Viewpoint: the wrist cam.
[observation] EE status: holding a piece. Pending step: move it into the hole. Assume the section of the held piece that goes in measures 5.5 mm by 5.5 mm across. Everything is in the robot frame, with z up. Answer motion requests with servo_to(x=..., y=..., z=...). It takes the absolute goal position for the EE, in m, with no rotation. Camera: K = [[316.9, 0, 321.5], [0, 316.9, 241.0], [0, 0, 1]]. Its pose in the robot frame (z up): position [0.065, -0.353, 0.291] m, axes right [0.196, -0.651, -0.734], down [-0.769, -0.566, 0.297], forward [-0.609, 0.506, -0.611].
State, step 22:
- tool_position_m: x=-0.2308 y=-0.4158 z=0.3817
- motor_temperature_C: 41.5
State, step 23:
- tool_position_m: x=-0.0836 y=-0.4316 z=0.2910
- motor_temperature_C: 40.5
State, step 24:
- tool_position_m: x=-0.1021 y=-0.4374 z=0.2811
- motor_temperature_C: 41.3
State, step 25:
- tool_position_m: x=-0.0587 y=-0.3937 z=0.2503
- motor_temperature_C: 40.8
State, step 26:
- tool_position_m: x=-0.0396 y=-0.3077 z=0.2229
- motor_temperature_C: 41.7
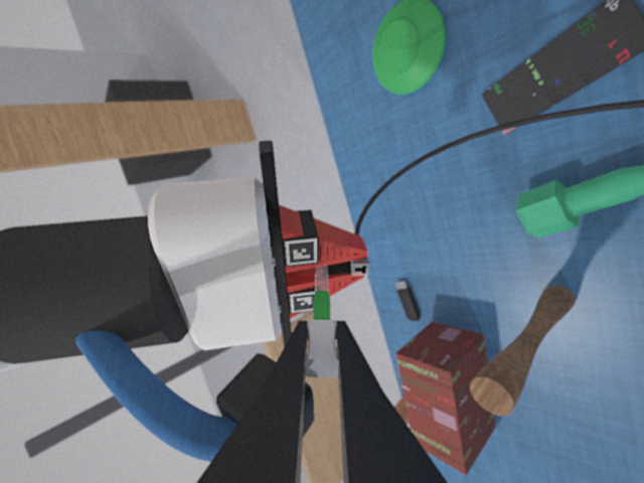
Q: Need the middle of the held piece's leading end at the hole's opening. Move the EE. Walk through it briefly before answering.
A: Now at x=-0.0396 y=-0.3077 z=0.2229
Move by x=-0.0062 y=-0.0083 z=-0.0228
x: -0.0396 - 0.0062 = -0.0458
y: -0.3077 - 0.0083 = -0.3160
z: 0.2229 - 0.0228 = 0.2001
Answer: servo_to(x=-0.0458, y=-0.3160, z=0.2001)
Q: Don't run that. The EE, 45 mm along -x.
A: servo_to(x=-0.0846, y=-0.3077, z=0.2229)
